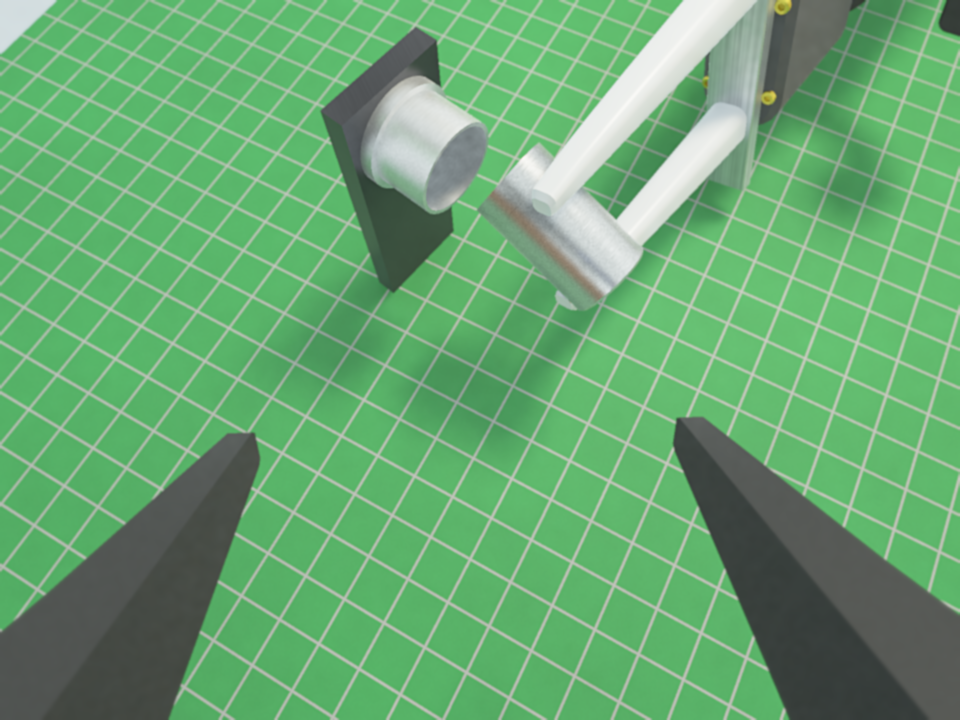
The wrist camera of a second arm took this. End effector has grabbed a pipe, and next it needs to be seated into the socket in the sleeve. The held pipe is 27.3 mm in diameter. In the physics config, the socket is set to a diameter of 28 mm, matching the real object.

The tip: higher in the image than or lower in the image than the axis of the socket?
higher
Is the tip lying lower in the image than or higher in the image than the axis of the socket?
higher
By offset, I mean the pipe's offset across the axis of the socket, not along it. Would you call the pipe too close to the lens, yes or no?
No
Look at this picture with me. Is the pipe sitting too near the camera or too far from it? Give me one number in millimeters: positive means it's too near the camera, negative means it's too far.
-6.3 mm
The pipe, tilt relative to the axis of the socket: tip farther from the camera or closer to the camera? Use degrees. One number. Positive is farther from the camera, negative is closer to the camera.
-19
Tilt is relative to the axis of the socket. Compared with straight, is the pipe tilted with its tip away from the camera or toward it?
It's tilted with its tip toward the camera.
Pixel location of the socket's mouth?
[456, 169]
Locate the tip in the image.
[507, 177]
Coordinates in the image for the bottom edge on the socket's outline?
[432, 209]
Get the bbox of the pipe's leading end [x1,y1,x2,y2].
[476, 142, 539, 210]
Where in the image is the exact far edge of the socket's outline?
[472, 179]
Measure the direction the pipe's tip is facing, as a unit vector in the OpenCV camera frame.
[-0.72, -0.68, -0.13]
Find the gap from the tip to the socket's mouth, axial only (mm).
12.6 mm
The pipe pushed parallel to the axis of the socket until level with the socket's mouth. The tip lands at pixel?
[475, 155]
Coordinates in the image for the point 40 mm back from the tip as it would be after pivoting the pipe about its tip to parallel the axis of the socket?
[615, 249]
